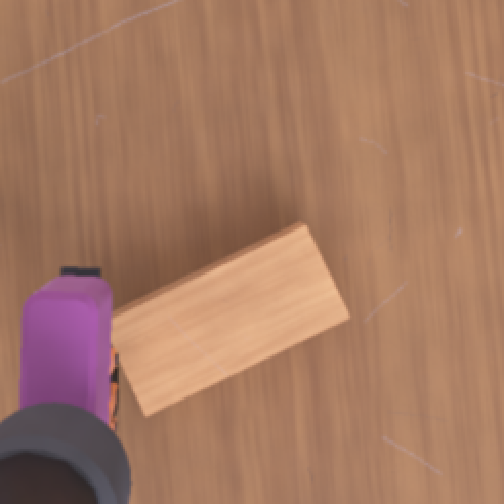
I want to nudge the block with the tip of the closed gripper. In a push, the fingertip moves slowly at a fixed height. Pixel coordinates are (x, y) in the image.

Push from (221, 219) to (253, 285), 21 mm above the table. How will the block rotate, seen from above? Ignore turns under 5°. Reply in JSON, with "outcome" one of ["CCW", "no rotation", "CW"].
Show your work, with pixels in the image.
In the image, it goes mostly down.
The center of mass is at (225, 315).
The push's line passes right of the center of mass.
Pushing down, right of the center of mass, turns it clockwise.
Answer: {"outcome": "CW"}
